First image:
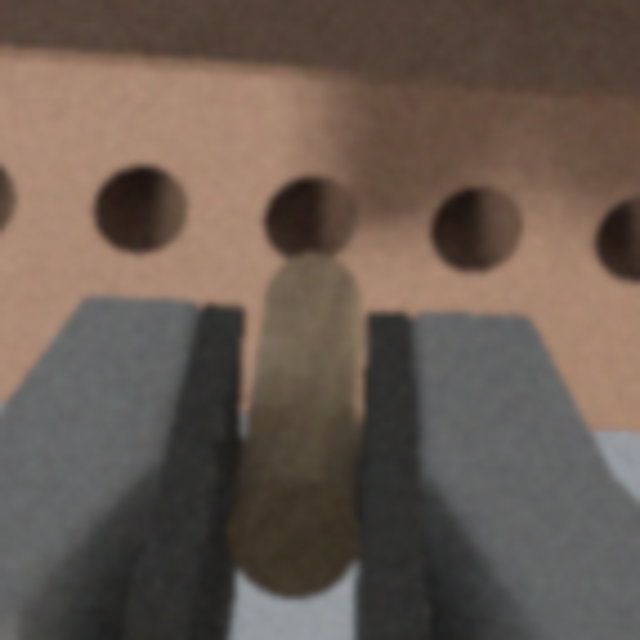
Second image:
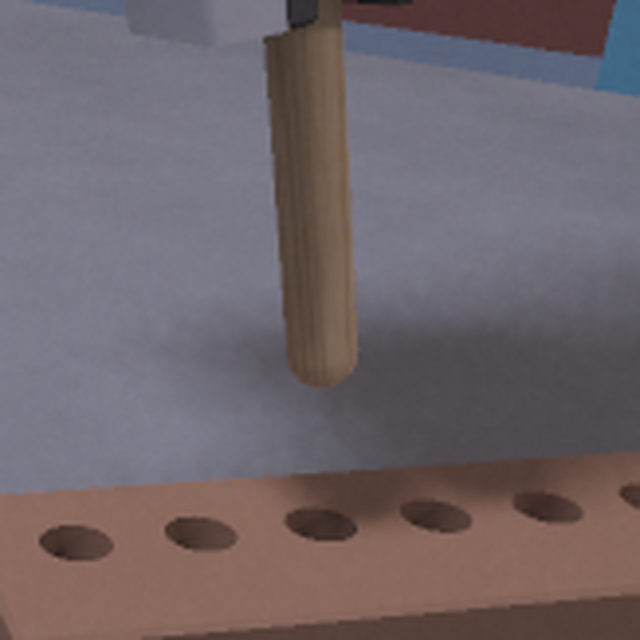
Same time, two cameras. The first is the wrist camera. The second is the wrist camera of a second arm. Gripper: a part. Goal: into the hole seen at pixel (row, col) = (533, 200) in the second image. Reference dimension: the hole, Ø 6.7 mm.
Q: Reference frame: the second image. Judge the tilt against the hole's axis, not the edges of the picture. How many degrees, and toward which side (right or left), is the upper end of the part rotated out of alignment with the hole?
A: 12.4° to the left
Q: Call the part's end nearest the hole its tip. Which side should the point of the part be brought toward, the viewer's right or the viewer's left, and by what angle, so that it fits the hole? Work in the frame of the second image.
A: The viewer's left, 12.4°
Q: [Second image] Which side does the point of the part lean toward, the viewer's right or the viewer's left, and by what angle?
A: The viewer's right, 12.4°
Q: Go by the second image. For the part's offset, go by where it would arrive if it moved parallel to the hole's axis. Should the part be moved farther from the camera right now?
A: No
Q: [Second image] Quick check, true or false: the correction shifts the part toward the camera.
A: True
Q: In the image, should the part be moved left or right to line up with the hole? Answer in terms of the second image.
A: Left
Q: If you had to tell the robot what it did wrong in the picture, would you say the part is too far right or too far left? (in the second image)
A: I'd say it's too far right.
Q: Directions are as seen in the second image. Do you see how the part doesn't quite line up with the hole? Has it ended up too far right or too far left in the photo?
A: It's ended up too far right.
